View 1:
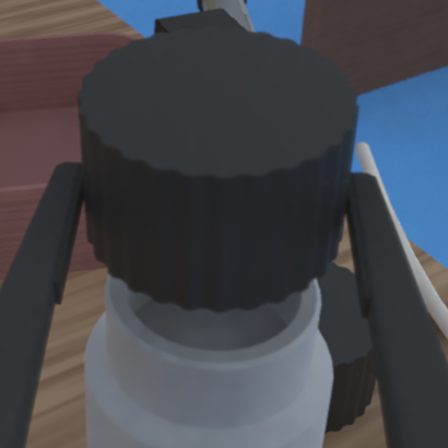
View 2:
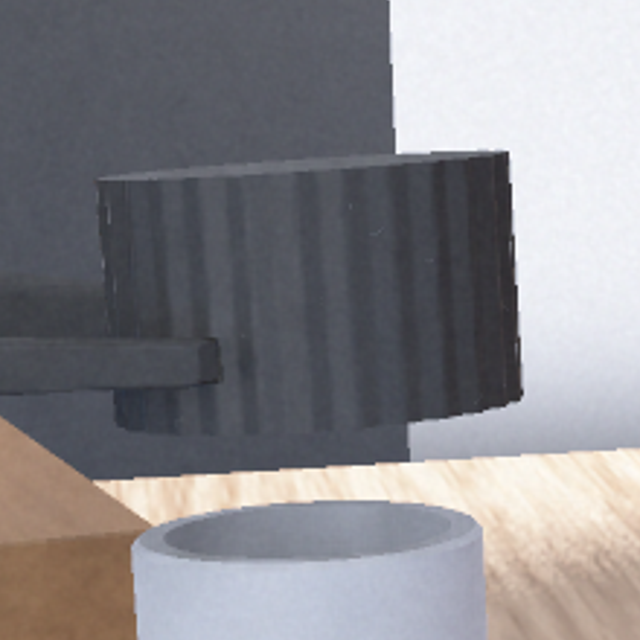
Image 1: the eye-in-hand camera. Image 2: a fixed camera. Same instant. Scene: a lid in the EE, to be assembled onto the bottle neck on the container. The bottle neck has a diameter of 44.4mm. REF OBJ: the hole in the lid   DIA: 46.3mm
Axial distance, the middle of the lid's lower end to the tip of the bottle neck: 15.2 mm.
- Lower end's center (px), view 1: [213, 219]
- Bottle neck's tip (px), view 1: [212, 285]
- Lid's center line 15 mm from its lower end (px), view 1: [215, 159]
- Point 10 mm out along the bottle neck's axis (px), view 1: [215, 247]
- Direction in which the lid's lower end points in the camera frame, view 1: [0.01, 0.84, 0.55]
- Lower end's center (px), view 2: [319, 409]
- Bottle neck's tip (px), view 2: [307, 530]
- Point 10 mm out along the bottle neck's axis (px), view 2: [303, 451]
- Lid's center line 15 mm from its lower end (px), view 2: [310, 288]
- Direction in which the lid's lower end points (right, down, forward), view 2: [0.07, 0.97, 0.23]
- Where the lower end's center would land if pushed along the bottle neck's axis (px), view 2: [325, 530]
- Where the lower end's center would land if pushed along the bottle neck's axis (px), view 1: [209, 278]
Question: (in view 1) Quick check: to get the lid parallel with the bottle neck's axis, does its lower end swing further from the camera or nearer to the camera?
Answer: Nearer
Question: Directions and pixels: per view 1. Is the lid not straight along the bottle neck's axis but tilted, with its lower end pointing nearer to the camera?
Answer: No
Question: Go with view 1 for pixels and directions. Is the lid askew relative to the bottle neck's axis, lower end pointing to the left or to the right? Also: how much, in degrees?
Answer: 1.3° right
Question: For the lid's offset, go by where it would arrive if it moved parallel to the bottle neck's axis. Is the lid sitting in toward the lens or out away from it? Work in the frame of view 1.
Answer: out
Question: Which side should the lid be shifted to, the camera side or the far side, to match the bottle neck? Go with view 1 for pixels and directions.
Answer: The camera side, 2.3 mm.
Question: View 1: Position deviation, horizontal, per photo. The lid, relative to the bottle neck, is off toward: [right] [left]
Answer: Left
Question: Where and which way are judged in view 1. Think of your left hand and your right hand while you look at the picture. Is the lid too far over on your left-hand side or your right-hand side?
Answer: It's too far over on the left-hand side.
